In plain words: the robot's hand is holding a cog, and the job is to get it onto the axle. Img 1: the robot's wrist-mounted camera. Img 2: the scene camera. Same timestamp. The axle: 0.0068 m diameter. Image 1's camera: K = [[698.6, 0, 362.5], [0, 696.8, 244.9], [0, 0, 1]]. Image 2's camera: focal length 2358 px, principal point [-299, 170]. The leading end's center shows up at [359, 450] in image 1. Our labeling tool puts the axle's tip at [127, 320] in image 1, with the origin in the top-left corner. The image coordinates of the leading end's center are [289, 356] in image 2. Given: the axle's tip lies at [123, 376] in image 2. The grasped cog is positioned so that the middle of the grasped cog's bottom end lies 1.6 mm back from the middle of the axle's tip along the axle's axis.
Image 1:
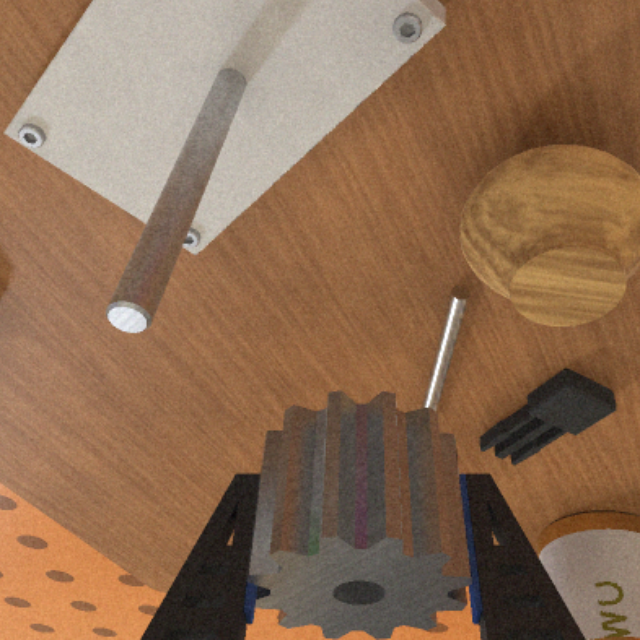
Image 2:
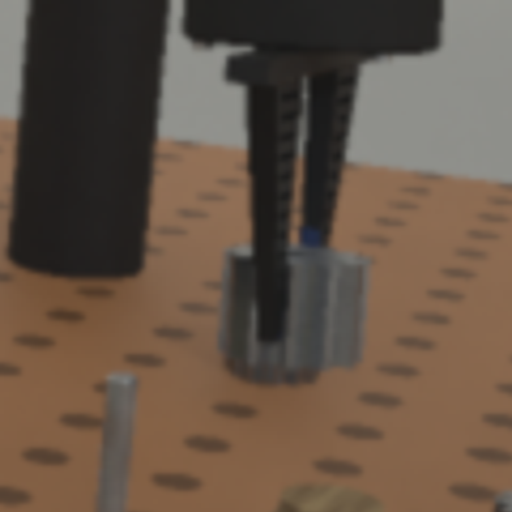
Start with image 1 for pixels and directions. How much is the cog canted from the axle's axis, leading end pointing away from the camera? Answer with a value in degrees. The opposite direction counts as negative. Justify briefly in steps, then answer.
If it were straight, the cog would be seen about 59° from end-on
It's seen about 56° from end-on
Its rear end leans 59 - 56 = 3° closer to the camera, so its leading end points farther from the camera
=> 3
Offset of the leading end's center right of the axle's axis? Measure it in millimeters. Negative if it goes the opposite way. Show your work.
Leading end at [359, 450], axle at [127, 320]
Gap along the axis ≈ 1.6 mm
Pushed straight on, it lands at [360, 442]
Its miss has a component of 253.4 px right
Scale that way ≈ 6.36 px/mm
Offset = 253.4 / 6.36 = 39.8 mm
=> 39.8
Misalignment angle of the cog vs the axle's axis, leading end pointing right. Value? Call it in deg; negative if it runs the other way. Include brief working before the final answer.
Leading end at [359, 450]
20 mm back along its center line: [359, 568]
If it were straight, that would be at [349, 570]
The difference has a component of 8.2 px right
At about 6.7 px/mm, that's 8.2 / 6.7 = 1.2 mm
Its rear end leans asin(1.2 / 20) = 3° that way, so its leading end points left
=> -3
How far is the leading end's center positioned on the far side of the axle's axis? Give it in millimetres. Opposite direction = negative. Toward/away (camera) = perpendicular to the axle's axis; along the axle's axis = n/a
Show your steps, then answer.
Image 1: leading end at [359, 450], axle at [127, 320]
Image 2: leading end at [289, 356], axle at [123, 376]
Let g be the gap along the axis, d the offset away from image 1's camera, and s the offset to the right in image 1
s ≈ 39.8 mm
In image 1 it looks 7.1 mm out along the axis: 0.8 g + 0.59 d - 0.14 s = 7.1
In image 2 it looks 36.8 mm across the axis (right is positive): 0.86 d + 0.5 s = 36.8
Solving: g = 1.3 mm, d = 19.7 mm
=> 19.7
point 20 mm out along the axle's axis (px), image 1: [75, 439]
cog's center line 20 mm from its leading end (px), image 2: [295, 269]
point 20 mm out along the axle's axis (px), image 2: [131, 289]
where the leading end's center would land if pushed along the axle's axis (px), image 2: [288, 362]
